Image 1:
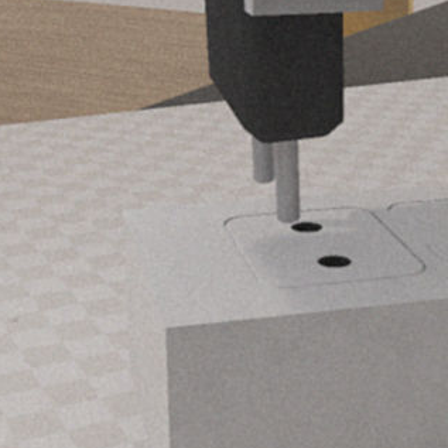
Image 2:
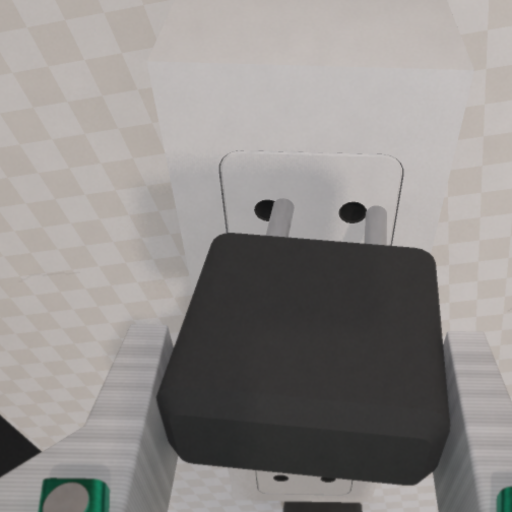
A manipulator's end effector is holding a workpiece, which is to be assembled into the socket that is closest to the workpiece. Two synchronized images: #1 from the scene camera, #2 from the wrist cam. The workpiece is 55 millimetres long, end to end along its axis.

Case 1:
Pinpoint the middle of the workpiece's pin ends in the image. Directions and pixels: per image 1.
(276, 199)

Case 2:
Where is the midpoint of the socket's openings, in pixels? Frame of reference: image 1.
(319, 243)

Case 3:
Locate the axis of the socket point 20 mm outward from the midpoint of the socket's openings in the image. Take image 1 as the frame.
(321, 142)

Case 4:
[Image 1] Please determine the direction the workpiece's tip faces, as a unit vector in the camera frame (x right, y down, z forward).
[0.03, 0.92, 0.39]

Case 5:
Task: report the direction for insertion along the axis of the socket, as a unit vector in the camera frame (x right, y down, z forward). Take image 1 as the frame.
[0.00, 0.96, 0.29]

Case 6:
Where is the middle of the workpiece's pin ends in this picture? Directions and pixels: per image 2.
(330, 209)

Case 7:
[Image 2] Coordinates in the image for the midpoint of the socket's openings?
(310, 211)

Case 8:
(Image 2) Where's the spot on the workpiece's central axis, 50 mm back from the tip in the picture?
(303, 418)

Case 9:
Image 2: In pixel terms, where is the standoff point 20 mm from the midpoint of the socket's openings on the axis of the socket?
(309, 275)

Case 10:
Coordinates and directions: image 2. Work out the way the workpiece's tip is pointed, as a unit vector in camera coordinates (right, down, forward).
[0.09, -0.68, 0.72]

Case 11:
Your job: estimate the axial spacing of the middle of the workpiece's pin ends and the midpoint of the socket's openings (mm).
8 mm

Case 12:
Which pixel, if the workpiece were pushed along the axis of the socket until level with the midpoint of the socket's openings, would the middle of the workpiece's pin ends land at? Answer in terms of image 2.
(329, 184)

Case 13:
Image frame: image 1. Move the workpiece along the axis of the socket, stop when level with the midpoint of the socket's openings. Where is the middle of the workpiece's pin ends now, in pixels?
(276, 240)

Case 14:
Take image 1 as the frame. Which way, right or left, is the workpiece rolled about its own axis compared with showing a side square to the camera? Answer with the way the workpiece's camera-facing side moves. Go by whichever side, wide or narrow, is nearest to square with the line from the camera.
Right

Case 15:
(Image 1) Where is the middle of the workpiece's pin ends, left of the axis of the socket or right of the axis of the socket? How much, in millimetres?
Left, 8 mm

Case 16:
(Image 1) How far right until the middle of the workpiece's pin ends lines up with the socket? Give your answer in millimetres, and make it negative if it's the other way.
+8

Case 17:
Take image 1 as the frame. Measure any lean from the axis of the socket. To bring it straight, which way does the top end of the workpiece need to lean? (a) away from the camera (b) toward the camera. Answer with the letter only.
a

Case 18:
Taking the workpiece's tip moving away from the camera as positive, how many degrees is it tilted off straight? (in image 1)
6°

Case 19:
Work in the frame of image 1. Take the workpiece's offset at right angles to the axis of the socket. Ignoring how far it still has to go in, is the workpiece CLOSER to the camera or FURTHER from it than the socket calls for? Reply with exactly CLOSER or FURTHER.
FURTHER

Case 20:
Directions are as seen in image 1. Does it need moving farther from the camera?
No.
